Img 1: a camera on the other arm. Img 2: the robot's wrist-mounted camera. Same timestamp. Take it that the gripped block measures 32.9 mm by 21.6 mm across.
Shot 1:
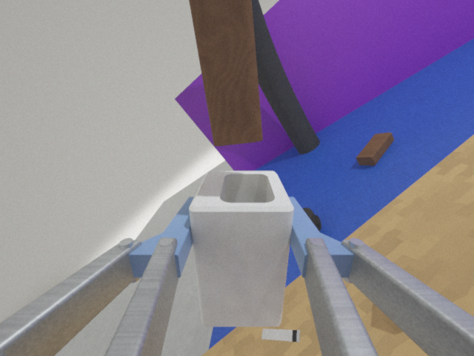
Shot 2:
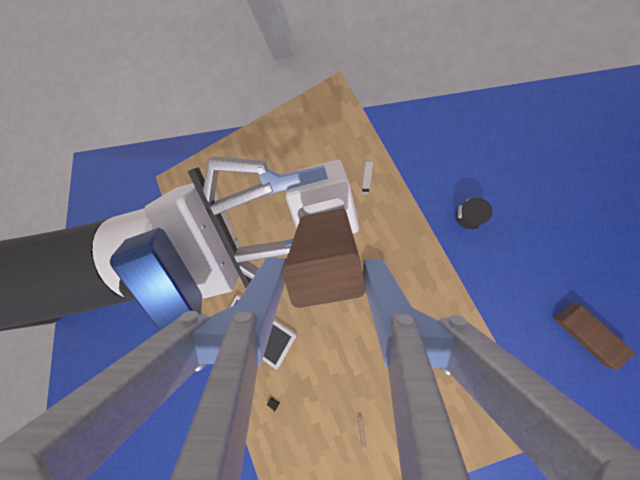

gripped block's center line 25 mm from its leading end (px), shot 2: (325, 239)
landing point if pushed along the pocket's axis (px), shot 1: (240, 184)
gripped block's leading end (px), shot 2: (325, 226)
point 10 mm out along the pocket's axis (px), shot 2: (323, 223)
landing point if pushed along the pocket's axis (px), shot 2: (324, 213)
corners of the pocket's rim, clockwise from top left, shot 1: (225, 173), (266, 173), (276, 202), (218, 202)
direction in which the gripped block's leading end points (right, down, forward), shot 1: [0.12, 0.93, 0.35]

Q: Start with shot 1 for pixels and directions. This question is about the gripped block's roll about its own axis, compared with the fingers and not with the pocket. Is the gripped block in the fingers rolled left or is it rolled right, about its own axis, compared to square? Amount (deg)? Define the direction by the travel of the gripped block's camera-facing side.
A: 12° right

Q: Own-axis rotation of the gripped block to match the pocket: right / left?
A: right
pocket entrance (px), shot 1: (246, 185)
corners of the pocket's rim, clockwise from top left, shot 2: (295, 208), (342, 196), (349, 227), (304, 237)

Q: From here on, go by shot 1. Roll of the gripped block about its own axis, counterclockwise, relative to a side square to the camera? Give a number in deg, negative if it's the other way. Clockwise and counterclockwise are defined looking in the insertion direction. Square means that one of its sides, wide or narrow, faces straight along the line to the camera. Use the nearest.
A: -4

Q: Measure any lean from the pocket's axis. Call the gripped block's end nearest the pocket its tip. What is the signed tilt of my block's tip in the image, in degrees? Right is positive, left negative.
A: 7°

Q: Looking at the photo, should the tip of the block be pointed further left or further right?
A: It should be pointed further left.
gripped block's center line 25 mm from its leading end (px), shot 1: (233, 82)
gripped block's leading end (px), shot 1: (239, 137)
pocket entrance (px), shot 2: (323, 218)
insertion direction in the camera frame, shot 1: [0.00, 0.93, 0.36]

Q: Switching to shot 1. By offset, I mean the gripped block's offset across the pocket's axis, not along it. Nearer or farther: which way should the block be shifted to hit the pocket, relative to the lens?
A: Nearer

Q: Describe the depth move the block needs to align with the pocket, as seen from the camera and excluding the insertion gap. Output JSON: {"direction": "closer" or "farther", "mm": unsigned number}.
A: {"direction": "closer", "mm": 2.1}

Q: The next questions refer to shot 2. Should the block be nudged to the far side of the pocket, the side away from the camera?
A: Yes

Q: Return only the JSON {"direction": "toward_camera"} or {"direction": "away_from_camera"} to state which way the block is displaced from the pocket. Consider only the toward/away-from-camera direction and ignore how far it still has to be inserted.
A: {"direction": "toward_camera"}
